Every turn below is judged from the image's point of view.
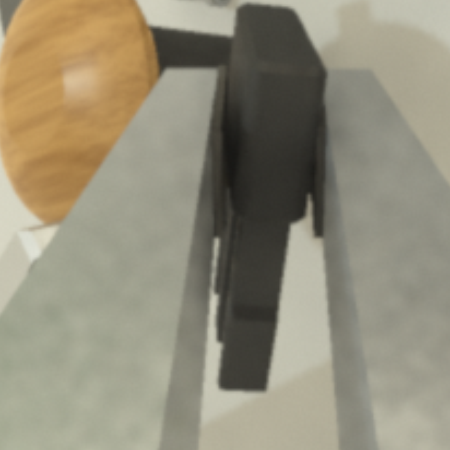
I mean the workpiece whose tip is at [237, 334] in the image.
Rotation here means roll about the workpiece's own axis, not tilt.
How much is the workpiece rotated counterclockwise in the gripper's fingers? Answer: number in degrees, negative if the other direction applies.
4.8
